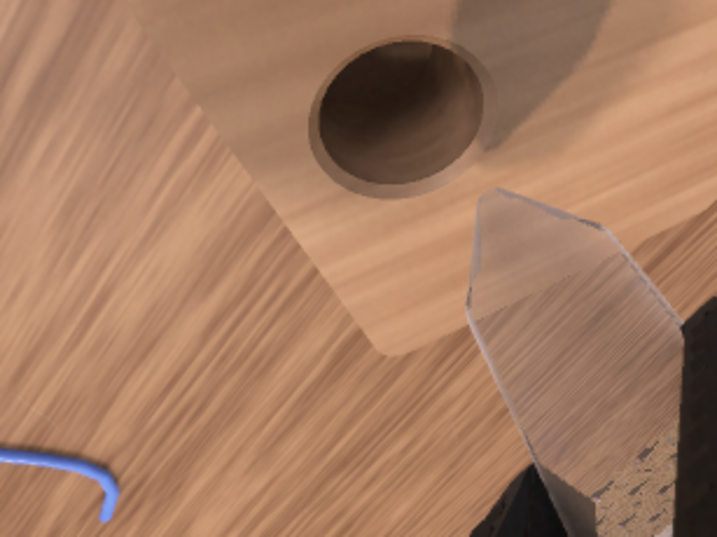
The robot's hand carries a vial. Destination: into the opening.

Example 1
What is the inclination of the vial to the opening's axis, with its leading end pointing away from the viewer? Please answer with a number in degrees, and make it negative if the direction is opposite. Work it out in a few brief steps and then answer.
If it were straight, the vial would be seen about 47° from end-on
It's seen about 41° from end-on
Its tail end leans 47 - 41 = 6° toward the viewer, so its leading end points away from the viewer
Answer: 6

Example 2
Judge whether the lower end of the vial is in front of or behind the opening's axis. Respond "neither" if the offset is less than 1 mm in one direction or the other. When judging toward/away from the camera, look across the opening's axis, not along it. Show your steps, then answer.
Leading end at (493, 202), opening at (409, 124)
Gap along the axis ≈ 10.0 mm
Pushed straight in, it lands at (474, 170)
Its miss has a component of 71.3 px away from the viewer
Scale that way ≈ 4.2 px/mm
Offset = 71.3 / 4.2 = 17.0 mm
Answer: Behind

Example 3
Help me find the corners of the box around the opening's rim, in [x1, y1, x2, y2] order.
[321, 46, 487, 190]

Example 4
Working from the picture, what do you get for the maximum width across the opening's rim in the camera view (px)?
170 px

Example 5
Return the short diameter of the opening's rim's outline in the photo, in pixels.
139 px

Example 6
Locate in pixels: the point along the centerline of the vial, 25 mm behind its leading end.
(548, 289)

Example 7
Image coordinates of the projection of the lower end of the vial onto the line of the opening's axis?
(427, 158)

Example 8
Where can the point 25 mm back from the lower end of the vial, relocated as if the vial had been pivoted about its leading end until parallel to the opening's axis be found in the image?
(550, 298)
